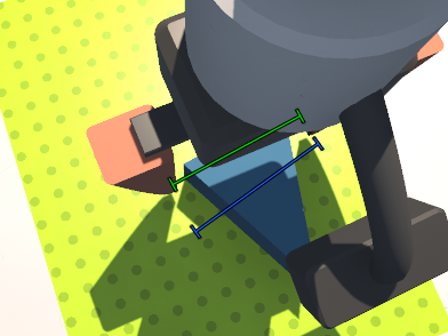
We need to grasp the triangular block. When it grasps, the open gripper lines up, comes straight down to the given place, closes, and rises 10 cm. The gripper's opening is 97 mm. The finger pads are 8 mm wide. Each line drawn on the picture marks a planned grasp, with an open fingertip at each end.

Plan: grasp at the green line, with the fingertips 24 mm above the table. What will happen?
It's held firmly, and lifts cleanly.
